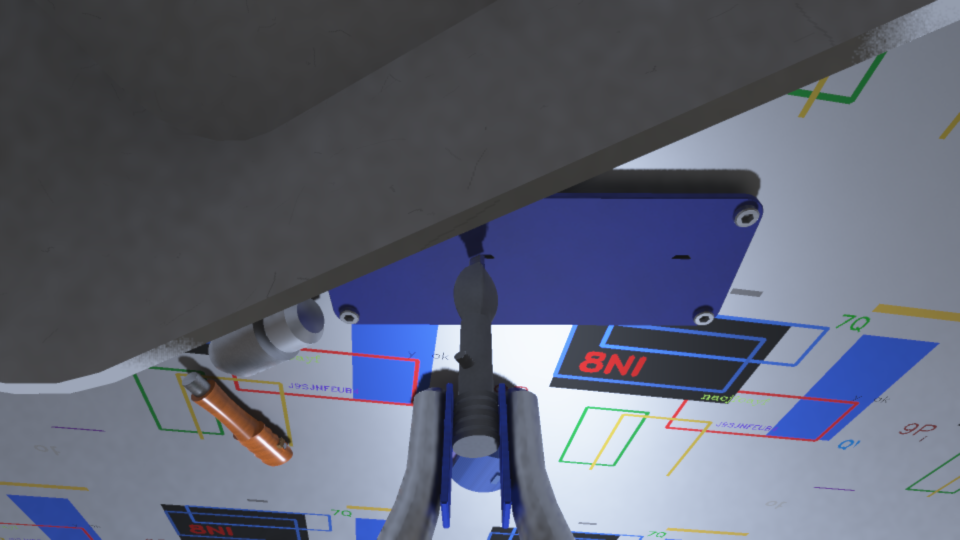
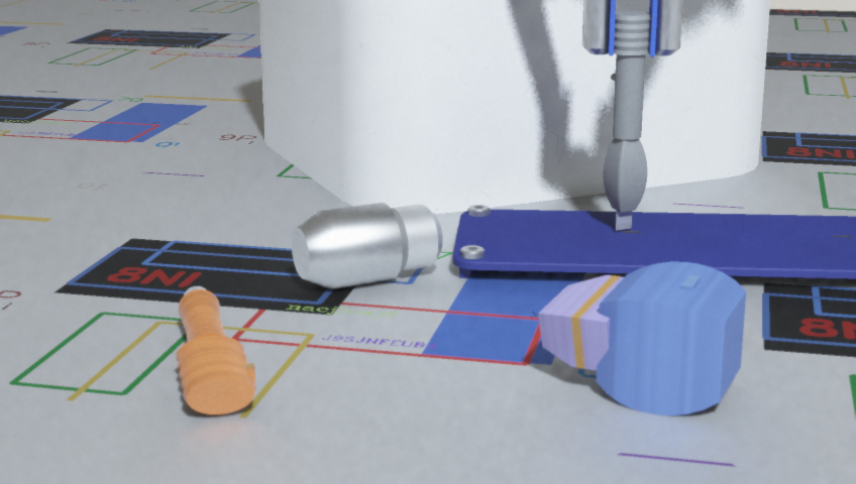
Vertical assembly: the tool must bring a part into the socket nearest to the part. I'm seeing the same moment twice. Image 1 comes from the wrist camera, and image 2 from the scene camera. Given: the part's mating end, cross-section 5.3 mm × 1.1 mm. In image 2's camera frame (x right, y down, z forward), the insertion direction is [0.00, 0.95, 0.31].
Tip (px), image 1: [475, 257]
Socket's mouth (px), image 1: [484, 256]
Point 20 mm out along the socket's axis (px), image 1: [485, 303]
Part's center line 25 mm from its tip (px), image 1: [475, 318]
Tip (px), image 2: [622, 228]
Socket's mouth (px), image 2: [632, 231]
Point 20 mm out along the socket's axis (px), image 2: [635, 164]
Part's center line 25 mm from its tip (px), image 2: [626, 143]
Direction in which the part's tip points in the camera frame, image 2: [0.00, 0.95, 0.31]
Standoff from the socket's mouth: 0.8 mm
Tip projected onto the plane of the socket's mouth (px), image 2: [622, 231]
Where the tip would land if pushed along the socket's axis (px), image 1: [475, 255]
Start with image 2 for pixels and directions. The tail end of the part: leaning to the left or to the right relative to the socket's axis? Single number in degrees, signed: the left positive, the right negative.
0
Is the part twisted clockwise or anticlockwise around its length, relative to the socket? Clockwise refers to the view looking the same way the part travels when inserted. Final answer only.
Anticlockwise
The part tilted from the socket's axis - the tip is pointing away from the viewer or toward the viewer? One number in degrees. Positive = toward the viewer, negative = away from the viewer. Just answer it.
0
